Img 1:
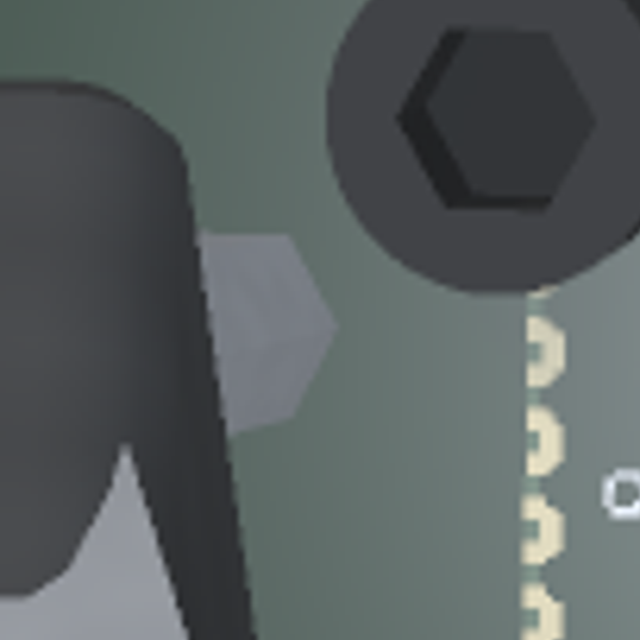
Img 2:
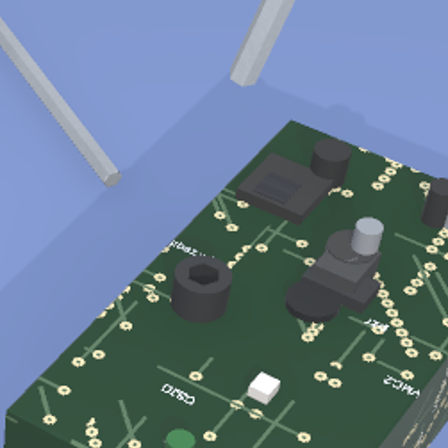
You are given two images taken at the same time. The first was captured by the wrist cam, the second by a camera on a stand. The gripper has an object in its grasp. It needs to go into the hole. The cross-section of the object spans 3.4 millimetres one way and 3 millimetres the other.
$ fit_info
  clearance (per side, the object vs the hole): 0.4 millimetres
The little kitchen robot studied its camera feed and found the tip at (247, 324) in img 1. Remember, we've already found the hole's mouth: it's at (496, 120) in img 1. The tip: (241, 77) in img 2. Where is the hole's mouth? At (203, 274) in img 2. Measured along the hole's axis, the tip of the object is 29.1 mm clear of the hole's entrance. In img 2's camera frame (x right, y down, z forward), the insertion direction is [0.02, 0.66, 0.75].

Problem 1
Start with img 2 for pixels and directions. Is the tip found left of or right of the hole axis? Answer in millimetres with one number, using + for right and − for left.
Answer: 0.5
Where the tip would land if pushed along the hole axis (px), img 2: (208, 267)
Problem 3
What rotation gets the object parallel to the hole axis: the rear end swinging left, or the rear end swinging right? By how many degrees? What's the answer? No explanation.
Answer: Left, 12 degrees
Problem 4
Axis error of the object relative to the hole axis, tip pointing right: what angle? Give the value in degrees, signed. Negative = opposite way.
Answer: -12
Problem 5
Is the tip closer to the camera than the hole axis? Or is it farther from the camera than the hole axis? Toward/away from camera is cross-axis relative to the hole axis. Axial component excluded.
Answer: Farther
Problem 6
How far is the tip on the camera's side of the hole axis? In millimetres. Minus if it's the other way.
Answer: -1.5
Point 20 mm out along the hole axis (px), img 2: (225, 148)
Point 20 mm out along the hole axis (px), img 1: (334, 188)
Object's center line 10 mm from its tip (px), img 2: (273, 11)
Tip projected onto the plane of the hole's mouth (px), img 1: (501, 194)
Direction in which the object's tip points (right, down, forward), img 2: [-0.17, 0.54, 0.82]
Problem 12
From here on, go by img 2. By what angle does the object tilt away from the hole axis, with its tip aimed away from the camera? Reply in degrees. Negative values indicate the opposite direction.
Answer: 5
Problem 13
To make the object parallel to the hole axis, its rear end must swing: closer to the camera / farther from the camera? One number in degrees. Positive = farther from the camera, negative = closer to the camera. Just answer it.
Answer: 5
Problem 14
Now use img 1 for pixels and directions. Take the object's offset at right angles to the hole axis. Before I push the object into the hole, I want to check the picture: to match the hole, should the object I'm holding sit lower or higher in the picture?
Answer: higher
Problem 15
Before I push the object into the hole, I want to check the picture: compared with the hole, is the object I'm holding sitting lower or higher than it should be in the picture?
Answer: lower
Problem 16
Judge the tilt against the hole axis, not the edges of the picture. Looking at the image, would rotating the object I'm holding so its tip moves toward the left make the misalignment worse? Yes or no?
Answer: No
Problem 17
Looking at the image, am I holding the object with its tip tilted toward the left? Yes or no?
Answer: No
